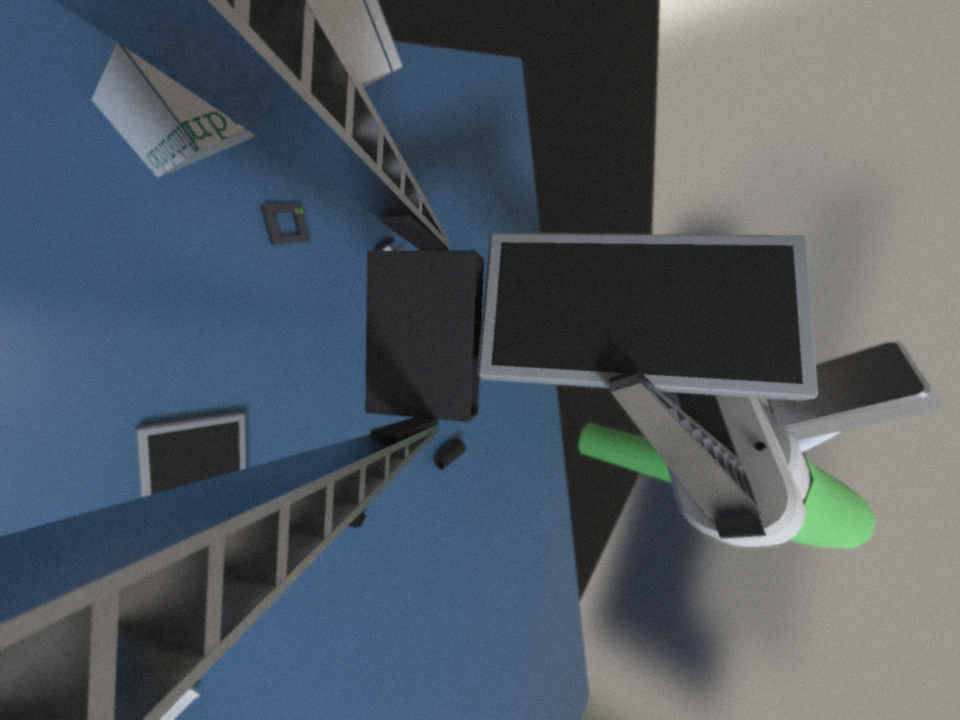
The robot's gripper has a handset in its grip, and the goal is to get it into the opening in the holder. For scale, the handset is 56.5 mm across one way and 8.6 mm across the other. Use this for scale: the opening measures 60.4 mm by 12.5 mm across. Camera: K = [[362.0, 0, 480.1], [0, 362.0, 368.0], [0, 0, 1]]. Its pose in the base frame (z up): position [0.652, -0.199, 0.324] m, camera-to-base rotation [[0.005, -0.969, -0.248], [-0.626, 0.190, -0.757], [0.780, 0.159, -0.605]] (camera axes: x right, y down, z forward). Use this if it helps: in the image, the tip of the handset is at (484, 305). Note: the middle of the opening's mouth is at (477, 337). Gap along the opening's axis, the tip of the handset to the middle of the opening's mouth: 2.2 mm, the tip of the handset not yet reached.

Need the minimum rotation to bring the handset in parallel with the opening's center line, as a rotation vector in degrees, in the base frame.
[-3, 1, 0]
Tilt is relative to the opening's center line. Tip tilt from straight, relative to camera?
3.3° toward the camera.
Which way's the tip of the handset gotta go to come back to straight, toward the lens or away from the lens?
Away
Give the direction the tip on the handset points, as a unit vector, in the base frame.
[0.02, 0.50, -0.87]
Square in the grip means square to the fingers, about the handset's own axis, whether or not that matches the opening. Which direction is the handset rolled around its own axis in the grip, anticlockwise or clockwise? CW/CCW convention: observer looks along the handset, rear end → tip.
anticlockwise
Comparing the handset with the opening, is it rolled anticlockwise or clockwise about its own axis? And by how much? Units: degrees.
15.1° clockwise
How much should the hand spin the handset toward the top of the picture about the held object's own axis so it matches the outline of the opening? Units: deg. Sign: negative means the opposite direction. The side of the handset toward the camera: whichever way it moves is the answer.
-15.1
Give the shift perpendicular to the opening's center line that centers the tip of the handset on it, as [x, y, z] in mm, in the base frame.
[-12.3, 2.2, 1.1]
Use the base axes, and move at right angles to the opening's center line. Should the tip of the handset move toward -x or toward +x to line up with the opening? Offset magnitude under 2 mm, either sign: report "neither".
-x
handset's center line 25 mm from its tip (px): (550, 307)
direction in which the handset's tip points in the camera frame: [-0.99, -0.06, 0.14]
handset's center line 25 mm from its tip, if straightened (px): (550, 306)
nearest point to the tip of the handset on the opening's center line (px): (482, 338)
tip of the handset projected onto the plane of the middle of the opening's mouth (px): (478, 305)
